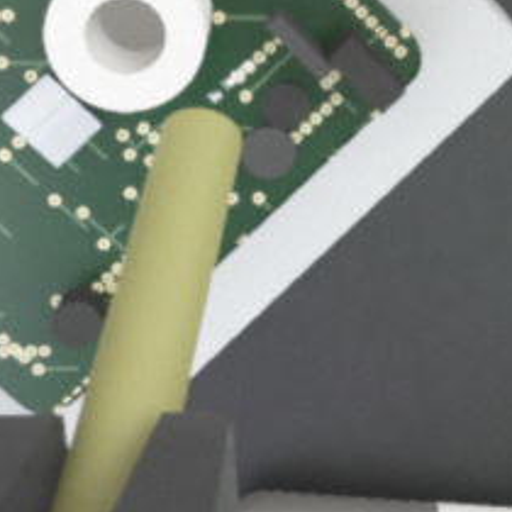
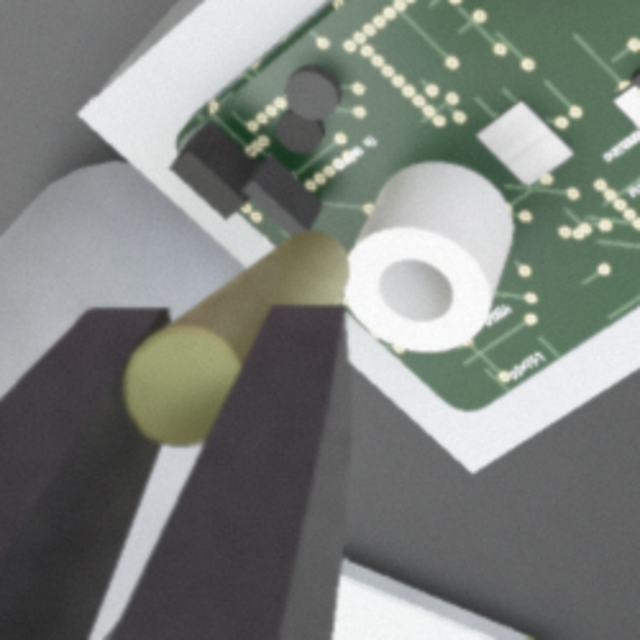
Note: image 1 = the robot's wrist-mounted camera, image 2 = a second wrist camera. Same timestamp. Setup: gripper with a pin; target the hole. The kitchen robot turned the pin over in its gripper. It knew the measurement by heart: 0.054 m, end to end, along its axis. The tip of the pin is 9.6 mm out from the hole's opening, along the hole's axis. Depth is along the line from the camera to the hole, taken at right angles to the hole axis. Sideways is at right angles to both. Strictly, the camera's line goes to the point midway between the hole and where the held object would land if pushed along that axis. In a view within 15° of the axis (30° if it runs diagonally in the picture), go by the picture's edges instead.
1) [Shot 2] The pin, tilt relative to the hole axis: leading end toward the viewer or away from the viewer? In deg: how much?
Away, 30°
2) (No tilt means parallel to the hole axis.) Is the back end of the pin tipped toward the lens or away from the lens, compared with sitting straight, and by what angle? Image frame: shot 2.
Toward the lens, 30°
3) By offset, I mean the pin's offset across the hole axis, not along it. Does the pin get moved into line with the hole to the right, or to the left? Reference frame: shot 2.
right
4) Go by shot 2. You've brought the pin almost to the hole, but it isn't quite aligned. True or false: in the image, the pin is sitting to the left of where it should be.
True
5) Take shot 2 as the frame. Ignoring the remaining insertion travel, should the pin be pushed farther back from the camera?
Yes.
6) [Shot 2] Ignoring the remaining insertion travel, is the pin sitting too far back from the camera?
No.
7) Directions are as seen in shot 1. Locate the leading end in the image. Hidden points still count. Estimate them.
(202, 134)
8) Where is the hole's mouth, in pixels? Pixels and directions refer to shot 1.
(125, 35)
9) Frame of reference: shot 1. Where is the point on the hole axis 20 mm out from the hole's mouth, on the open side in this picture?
(102, 77)
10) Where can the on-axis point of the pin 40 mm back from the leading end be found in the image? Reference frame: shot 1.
(120, 453)
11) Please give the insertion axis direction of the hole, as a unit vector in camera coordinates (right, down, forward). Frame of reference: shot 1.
[-0.14, -0.19, 0.97]
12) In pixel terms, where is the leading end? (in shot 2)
(311, 270)
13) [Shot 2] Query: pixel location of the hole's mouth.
(416, 290)
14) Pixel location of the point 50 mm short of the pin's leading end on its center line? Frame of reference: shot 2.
(194, 376)
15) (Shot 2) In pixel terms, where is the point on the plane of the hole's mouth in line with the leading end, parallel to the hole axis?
(337, 219)
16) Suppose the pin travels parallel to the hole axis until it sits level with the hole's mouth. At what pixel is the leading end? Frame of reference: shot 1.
(207, 111)
